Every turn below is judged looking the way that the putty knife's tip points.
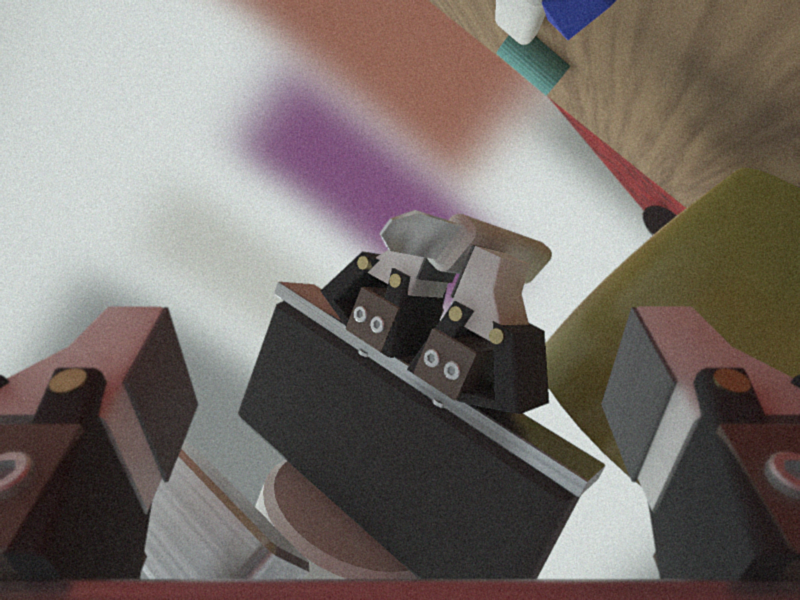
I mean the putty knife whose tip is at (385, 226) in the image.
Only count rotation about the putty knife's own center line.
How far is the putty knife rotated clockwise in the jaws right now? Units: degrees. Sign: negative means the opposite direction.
-18
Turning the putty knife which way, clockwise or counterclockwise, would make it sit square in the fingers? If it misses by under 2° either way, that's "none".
Clockwise
